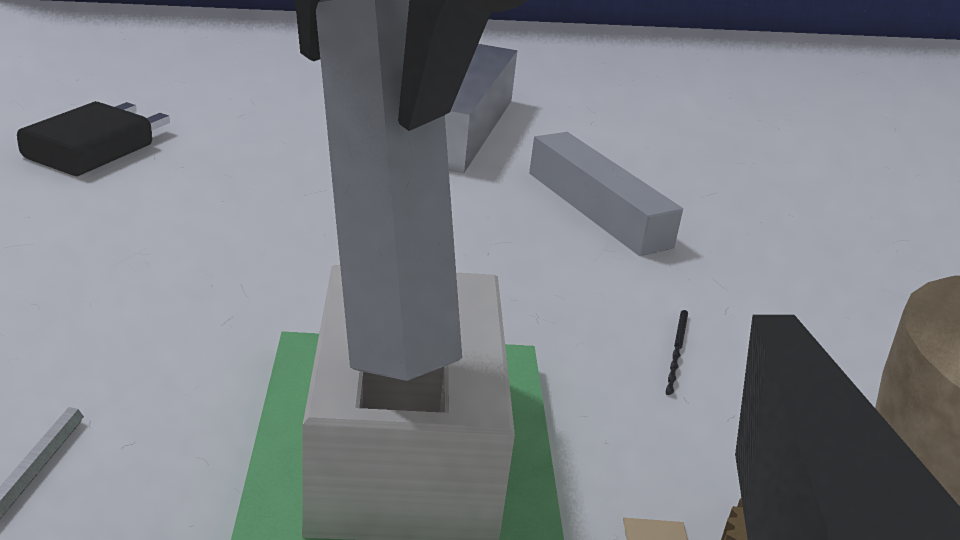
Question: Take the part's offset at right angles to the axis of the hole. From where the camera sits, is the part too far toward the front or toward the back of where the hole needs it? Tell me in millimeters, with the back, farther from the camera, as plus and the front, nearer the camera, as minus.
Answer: -2 mm
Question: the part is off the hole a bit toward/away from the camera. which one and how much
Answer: toward, 2 mm
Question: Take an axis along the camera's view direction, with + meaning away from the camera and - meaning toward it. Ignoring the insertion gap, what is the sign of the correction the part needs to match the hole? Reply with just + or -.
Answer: +
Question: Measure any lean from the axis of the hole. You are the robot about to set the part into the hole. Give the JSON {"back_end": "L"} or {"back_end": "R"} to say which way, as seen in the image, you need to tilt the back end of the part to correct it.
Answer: {"back_end": "R"}
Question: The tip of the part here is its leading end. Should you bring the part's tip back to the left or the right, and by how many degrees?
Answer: The left, 9°
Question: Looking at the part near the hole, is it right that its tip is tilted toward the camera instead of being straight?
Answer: Yes
